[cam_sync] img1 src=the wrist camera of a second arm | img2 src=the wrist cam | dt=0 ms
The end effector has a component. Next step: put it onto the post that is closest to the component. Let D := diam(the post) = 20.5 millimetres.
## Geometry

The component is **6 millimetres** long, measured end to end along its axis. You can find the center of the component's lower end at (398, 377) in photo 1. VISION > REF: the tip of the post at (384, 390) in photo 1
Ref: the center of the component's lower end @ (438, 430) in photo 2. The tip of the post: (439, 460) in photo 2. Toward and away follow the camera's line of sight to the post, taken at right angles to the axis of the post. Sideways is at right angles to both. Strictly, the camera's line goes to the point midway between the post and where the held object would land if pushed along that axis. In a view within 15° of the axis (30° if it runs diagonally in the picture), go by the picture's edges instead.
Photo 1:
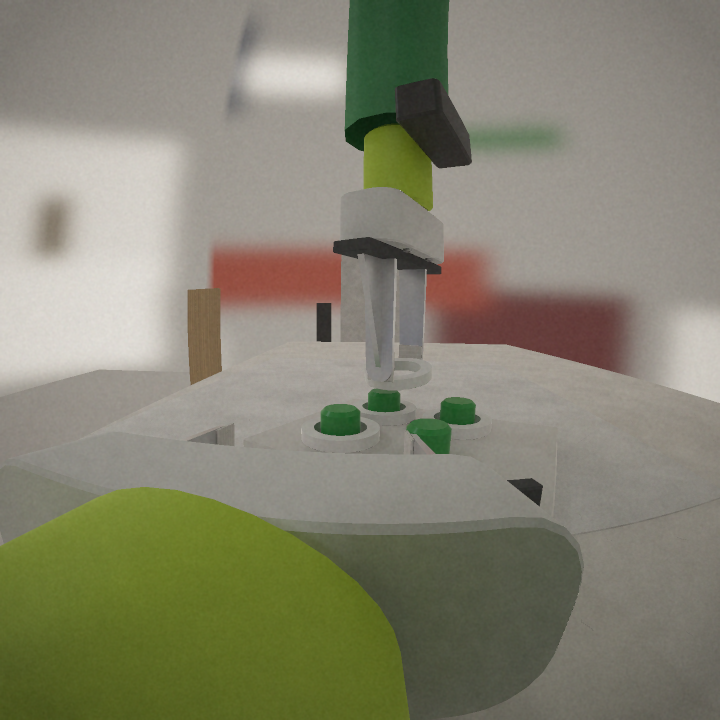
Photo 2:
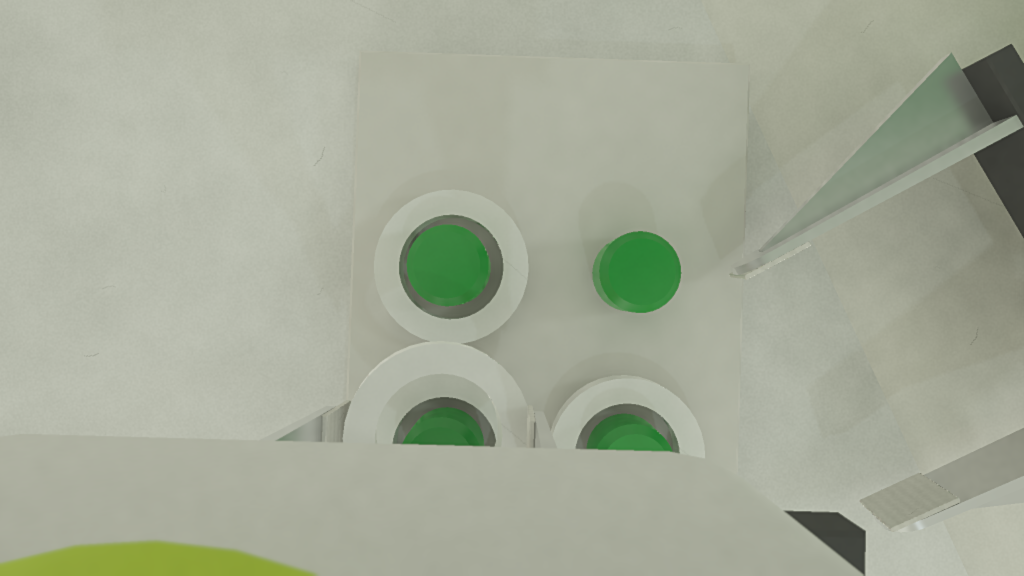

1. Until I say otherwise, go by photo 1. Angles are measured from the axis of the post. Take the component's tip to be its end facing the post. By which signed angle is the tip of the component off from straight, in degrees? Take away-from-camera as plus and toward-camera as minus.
+10°

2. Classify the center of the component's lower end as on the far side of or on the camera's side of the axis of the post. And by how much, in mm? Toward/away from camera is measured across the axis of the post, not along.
4.8 mm to the camera's side

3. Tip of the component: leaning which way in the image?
Right

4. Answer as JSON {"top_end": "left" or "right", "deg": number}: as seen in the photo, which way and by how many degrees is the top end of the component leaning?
{"top_end": "left", "deg": 5}

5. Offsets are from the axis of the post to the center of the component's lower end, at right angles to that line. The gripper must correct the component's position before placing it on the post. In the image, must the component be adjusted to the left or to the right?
To the left

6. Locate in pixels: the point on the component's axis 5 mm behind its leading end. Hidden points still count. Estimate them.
(398, 370)

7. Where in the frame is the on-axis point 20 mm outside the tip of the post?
(385, 359)

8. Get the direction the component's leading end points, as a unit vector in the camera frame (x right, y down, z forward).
[0.09, 0.95, 0.29]

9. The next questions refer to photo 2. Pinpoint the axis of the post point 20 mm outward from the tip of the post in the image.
(427, 488)

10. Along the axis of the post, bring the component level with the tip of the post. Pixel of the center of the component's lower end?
(443, 421)

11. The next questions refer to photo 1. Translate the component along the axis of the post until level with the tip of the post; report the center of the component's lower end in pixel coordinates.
(398, 392)

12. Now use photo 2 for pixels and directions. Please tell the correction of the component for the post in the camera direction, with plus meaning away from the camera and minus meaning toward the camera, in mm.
+9.1 mm

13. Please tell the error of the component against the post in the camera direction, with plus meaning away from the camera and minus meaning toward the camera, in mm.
-9.1 mm
